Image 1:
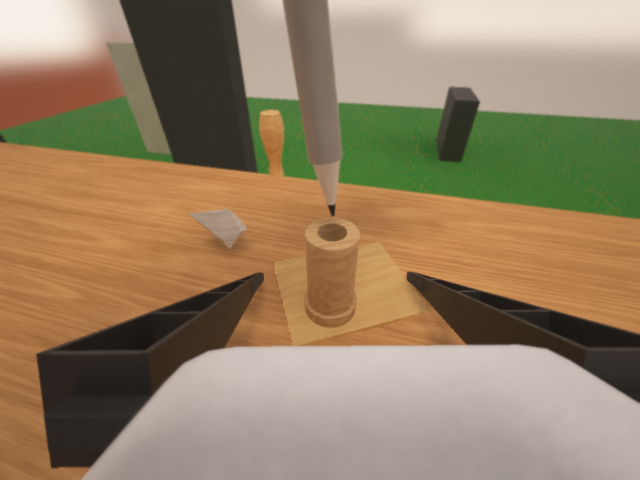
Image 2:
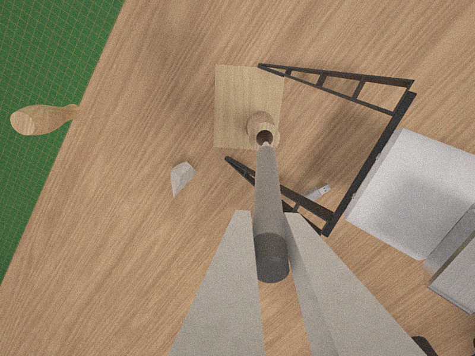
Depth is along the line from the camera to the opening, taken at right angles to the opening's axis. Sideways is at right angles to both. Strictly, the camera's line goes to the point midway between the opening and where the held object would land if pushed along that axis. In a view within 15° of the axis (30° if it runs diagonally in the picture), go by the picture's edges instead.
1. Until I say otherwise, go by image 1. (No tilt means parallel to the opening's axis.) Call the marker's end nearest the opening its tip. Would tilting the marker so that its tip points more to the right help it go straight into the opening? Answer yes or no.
no
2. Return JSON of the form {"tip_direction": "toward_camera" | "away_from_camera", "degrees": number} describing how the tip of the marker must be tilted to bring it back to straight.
{"tip_direction": "away_from_camera", "degrees": 2}
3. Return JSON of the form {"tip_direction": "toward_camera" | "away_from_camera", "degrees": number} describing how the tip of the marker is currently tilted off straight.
{"tip_direction": "toward_camera", "degrees": 2}
